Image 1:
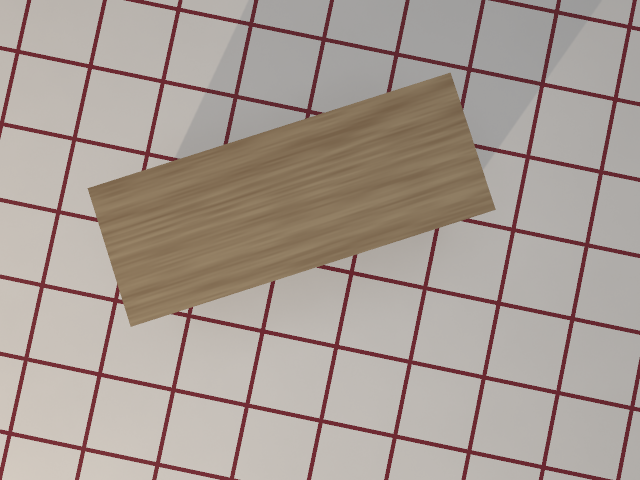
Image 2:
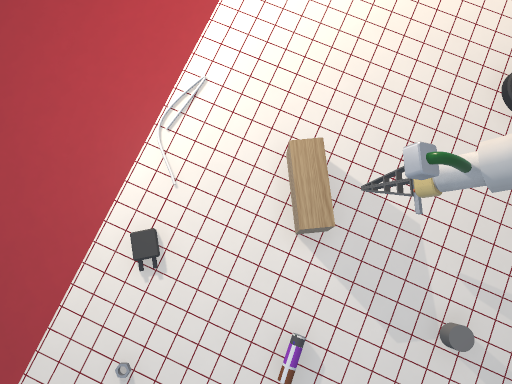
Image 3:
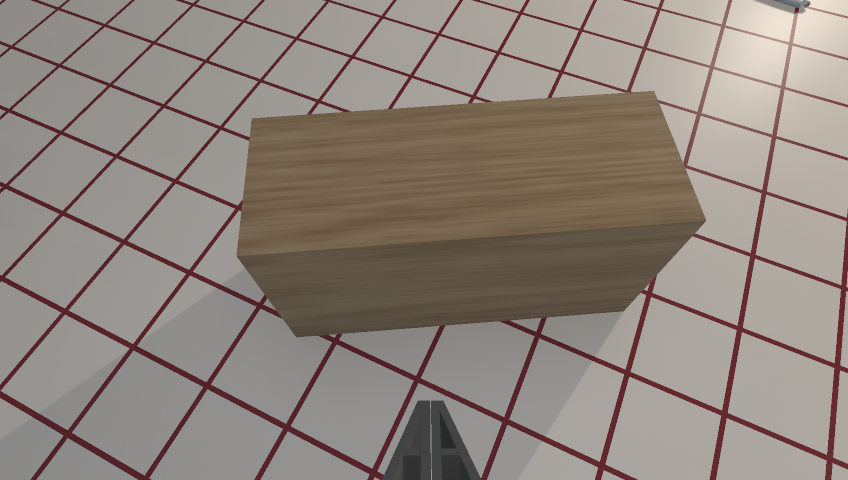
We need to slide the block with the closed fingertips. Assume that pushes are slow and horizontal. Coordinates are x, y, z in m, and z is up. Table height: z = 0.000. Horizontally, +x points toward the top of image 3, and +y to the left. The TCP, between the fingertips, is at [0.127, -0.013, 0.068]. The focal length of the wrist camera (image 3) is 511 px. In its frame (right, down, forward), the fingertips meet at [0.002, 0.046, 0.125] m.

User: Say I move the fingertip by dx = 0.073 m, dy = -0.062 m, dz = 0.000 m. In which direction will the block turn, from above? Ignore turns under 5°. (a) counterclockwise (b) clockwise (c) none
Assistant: a

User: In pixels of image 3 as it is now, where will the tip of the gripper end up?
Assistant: [627, 181]

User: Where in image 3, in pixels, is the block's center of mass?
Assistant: [458, 225]

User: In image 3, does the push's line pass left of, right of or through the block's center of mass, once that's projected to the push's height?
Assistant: Right of it

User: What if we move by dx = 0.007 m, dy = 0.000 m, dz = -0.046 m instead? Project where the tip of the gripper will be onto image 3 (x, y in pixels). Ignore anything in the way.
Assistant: [430, 429]

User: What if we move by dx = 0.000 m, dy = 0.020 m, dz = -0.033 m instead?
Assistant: [365, 445]

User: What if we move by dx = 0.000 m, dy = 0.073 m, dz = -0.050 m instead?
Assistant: [210, 452]

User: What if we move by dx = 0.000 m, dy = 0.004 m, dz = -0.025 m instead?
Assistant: [418, 442]
